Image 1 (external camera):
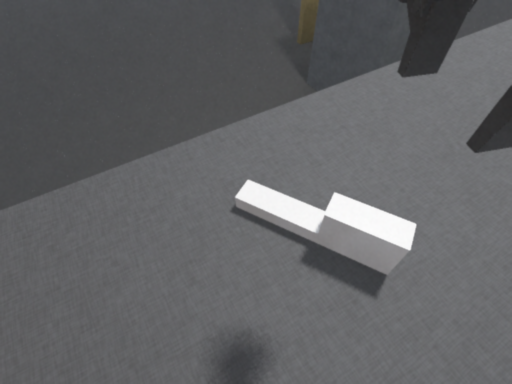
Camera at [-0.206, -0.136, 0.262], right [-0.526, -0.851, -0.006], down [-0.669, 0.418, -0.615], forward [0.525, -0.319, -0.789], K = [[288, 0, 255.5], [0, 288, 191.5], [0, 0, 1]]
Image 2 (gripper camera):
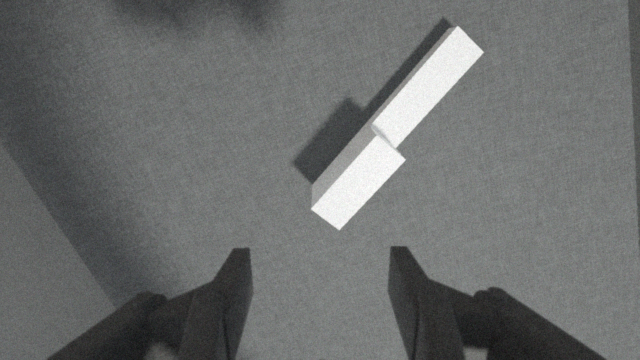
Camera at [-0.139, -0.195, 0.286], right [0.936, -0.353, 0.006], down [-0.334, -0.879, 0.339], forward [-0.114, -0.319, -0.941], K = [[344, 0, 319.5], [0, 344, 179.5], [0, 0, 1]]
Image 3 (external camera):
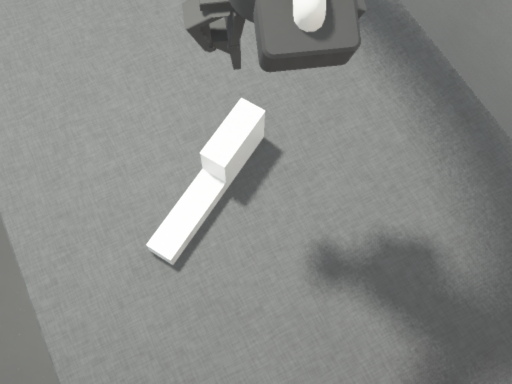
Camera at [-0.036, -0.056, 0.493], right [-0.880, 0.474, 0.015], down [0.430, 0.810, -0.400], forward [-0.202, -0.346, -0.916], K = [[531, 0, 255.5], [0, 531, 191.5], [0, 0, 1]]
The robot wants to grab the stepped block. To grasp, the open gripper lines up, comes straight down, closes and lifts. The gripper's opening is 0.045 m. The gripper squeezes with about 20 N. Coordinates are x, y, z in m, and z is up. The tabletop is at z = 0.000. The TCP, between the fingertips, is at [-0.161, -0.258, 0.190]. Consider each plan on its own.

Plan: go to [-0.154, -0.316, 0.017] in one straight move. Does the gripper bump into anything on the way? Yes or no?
Yes

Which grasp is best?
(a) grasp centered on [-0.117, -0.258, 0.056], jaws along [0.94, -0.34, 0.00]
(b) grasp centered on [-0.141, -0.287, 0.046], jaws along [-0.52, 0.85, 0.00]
(b)

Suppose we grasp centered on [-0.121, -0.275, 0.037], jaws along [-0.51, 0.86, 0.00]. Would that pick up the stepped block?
Yes

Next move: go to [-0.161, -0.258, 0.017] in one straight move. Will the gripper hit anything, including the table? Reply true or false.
true

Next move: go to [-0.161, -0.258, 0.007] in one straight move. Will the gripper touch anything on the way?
Yes

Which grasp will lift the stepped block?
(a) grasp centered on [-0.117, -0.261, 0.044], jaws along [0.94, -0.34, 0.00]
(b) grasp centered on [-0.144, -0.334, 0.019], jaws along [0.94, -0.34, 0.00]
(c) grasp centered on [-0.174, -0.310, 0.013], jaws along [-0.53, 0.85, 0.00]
(c)

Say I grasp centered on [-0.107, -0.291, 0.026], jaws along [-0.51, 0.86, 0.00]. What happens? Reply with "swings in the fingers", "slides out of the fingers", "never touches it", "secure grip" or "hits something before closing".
hits something before closing

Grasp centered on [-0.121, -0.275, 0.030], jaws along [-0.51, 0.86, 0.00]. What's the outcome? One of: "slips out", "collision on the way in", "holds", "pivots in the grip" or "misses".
holds

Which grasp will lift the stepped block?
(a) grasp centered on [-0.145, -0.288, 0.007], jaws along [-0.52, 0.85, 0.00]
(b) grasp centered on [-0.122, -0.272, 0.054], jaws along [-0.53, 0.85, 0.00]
(a)

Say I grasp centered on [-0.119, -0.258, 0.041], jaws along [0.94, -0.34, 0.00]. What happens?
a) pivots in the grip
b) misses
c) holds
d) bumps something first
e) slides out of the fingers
e

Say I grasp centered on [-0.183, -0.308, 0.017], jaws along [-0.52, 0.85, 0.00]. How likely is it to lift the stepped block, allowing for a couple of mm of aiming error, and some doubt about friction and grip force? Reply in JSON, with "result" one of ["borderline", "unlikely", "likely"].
{"result": "borderline"}
